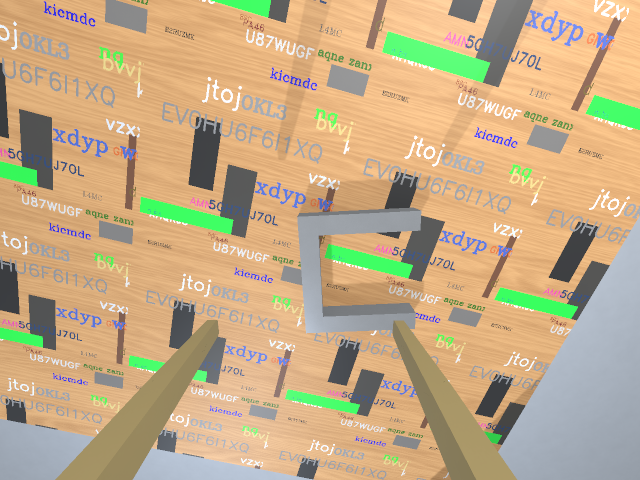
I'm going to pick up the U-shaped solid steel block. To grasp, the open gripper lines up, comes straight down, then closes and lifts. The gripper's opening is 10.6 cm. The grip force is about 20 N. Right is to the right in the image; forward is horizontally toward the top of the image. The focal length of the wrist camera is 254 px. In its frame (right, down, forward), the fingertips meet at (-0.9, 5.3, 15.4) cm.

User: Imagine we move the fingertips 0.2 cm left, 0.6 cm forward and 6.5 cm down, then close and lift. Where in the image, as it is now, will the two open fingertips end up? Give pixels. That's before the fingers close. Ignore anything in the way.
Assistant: (245, 274) and (370, 274)

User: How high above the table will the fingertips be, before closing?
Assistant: 0.6 cm

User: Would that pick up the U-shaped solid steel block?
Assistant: Yes.
